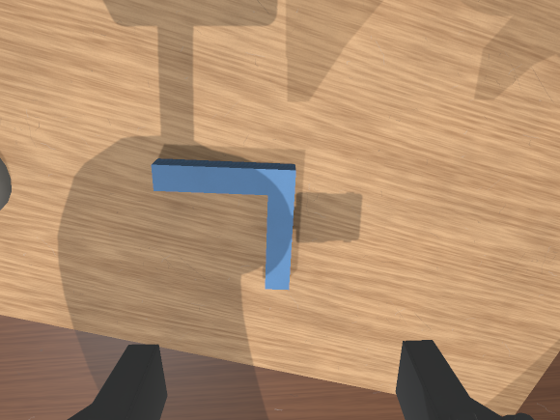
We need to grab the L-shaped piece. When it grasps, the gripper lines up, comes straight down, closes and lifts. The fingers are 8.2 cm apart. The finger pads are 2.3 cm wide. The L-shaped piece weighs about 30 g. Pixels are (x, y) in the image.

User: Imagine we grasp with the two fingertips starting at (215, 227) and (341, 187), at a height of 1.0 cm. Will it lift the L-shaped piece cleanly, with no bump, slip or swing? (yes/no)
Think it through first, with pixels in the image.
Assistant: Way in: clear.
The fingers overlap it by 0.5 cm from their tips.
Width at the pads: 2.3 cm
Once gripped, the pads press on it head-on.
Weight: about 30 g
Center of mass: (250, 206), 1.9 cm horizontally from the middle of where it's gripped
The pads can hold that.
Answer: yes
